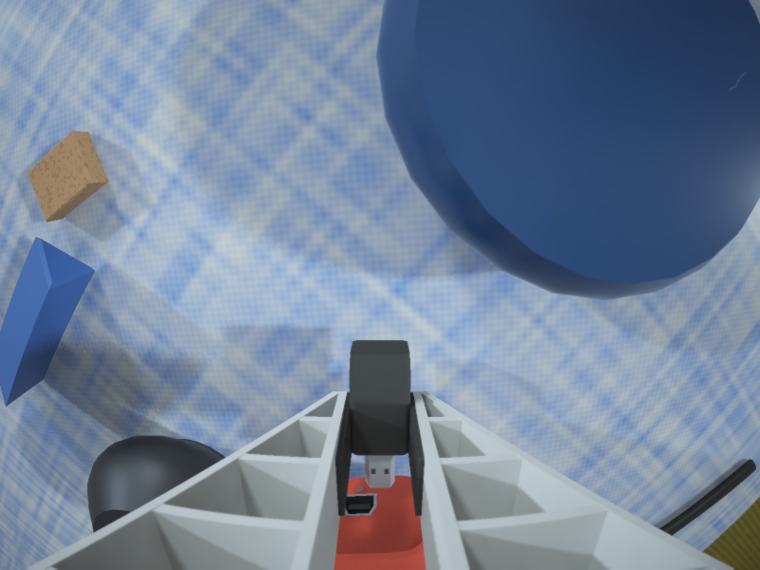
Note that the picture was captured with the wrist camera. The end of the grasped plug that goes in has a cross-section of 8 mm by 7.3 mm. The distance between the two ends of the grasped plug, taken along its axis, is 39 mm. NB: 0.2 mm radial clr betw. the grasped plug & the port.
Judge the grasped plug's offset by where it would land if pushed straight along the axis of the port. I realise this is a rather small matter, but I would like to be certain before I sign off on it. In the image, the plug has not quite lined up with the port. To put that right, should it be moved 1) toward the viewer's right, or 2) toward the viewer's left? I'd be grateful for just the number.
2
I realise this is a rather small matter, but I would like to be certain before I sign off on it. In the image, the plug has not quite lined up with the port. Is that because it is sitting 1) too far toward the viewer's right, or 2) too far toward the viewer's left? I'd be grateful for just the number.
1
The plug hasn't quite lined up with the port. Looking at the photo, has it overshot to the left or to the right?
It has overshot to the right.
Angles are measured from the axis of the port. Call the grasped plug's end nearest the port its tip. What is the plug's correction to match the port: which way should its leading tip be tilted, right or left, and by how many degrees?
Right, 6 degrees
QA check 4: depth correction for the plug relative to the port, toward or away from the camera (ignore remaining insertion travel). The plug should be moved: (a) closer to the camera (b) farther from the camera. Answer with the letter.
b
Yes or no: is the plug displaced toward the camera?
Yes
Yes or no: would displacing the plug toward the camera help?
No
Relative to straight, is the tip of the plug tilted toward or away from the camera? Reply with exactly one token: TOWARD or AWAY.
TOWARD
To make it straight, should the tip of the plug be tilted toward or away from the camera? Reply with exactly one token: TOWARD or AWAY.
AWAY
